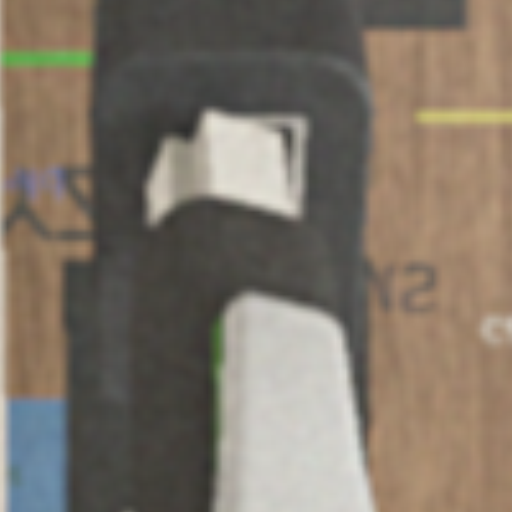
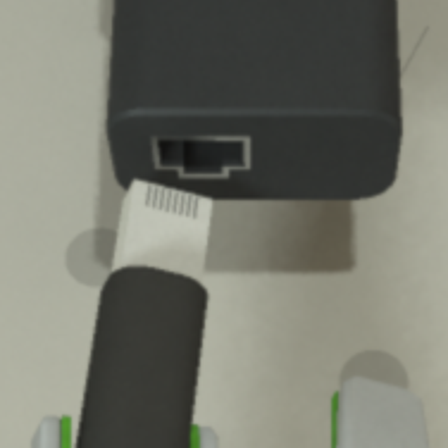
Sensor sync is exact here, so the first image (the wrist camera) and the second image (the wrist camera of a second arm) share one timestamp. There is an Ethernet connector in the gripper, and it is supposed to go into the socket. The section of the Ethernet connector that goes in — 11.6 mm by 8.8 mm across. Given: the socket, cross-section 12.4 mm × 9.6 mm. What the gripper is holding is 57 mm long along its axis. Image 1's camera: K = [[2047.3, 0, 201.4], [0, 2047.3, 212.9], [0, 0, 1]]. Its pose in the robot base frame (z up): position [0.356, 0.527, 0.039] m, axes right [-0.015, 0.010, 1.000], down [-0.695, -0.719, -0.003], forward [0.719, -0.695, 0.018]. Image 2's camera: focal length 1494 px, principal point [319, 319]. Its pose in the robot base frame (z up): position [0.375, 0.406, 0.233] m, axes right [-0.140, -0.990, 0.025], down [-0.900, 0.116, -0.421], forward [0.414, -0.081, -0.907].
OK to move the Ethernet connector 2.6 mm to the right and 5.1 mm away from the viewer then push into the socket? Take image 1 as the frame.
Not yet. Tilt the Ethernet connector's back end 5° away from the viewer, pivoting on its tip. Turn it 19° anticlockwise, as seen from its back end. Then make that move, and push it straight in.
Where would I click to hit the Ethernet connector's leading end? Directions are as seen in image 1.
[219, 177]
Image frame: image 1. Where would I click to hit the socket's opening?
[250, 183]
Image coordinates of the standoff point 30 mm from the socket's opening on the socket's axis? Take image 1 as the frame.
[264, 411]
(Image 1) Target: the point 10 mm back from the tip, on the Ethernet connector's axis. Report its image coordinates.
[225, 240]
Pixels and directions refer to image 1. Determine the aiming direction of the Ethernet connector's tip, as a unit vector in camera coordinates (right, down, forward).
[-0.04, -0.52, 0.85]
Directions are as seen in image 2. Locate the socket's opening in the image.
[201, 153]
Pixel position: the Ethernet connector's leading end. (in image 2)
[167, 199]
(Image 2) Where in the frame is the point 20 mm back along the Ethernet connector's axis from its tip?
[149, 322]
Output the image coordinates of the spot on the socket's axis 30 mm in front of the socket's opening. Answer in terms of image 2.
[196, 342]
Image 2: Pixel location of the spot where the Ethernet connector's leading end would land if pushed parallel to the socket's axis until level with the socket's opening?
[169, 163]
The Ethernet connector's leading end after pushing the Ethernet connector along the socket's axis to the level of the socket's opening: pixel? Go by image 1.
[218, 138]
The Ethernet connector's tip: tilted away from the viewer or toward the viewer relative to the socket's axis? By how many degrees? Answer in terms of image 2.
1° away
